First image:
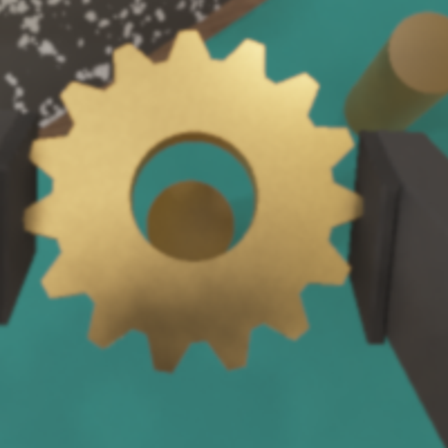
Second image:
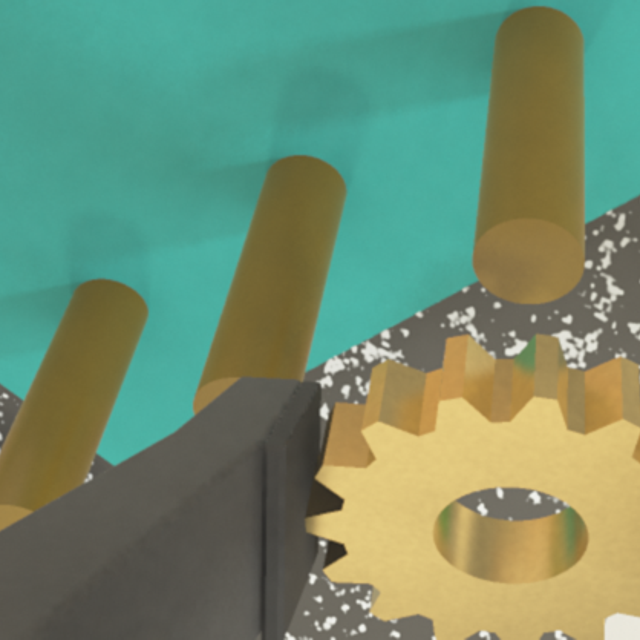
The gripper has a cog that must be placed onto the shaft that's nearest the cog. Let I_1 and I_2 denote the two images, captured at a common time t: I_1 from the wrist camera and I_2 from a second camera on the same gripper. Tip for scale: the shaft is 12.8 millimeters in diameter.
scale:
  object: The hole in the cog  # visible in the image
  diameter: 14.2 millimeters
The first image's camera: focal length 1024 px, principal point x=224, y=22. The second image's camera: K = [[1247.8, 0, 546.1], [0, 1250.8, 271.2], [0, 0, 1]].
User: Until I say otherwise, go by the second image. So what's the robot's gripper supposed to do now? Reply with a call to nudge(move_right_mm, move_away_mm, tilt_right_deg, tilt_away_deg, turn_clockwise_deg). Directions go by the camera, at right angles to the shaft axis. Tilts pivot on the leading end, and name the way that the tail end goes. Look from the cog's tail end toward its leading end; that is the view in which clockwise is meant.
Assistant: nudge(0.3, -0.2, 0, 0, 0)
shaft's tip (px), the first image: x=190, y=224
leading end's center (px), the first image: x=193, y=202
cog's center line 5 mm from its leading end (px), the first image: x=193, y=197
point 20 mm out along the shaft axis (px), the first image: x=190, y=212
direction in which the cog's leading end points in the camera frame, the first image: [-0.03, 0.27, 0.96]
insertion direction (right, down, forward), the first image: [-0.03, 0.27, 0.96]
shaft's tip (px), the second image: x=528, y=262
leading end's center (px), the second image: x=514, y=474
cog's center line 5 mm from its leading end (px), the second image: x=511, y=516
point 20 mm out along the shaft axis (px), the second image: x=521, y=390
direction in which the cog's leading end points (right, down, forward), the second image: [0.02, -0.65, 0.76]
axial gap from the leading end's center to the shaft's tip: 30.8 mm
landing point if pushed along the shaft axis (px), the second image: x=525, y=263
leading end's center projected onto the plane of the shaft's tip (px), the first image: x=192, y=223
